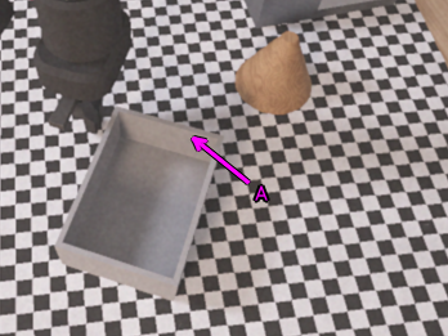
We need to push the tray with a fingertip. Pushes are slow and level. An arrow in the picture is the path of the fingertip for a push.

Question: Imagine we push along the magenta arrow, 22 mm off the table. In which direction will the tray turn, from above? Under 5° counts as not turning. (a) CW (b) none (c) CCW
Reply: c

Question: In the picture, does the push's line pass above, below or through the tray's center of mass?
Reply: Above it

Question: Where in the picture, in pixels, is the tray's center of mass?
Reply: [143, 202]

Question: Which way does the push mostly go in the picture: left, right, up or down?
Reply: left

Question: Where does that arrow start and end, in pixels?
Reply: From [247, 181] to [194, 138]
